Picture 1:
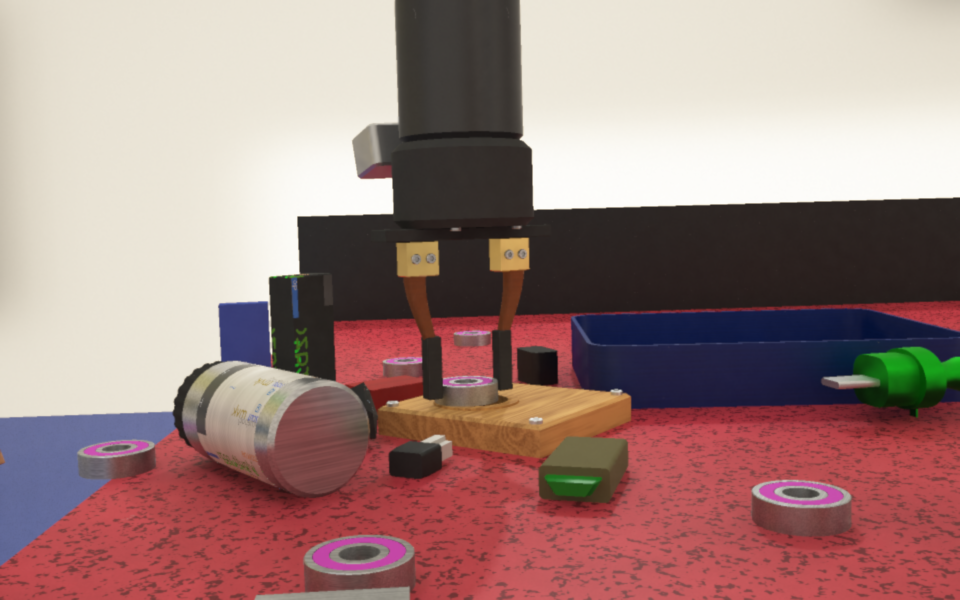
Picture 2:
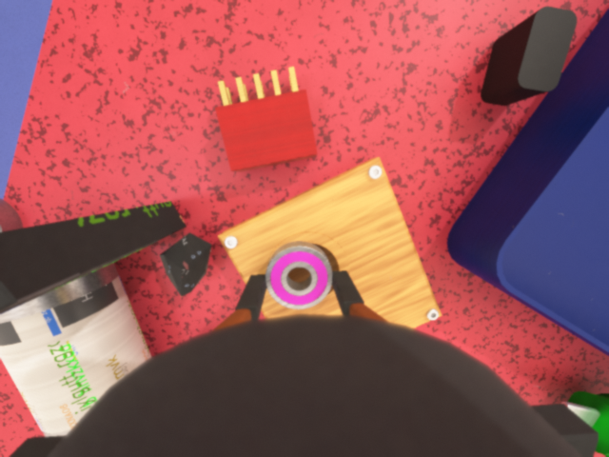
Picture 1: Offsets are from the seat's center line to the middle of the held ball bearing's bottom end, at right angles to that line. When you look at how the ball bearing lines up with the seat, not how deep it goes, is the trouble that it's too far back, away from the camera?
No
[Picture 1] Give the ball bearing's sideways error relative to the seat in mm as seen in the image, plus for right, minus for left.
-5 mm
